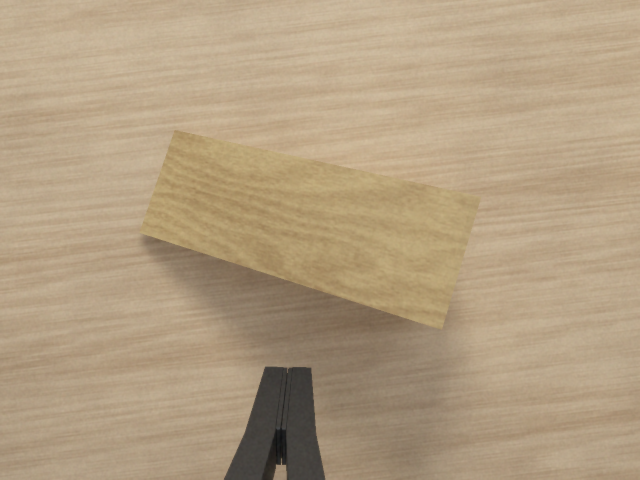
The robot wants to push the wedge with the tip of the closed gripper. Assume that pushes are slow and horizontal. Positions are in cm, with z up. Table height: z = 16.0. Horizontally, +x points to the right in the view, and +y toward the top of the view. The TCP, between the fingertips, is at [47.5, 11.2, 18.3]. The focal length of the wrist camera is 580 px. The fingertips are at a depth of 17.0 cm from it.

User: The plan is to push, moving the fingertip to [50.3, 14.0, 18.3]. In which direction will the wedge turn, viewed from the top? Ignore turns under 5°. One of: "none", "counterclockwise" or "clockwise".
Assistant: counterclockwise

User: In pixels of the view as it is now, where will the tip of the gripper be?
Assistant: [380, 285]
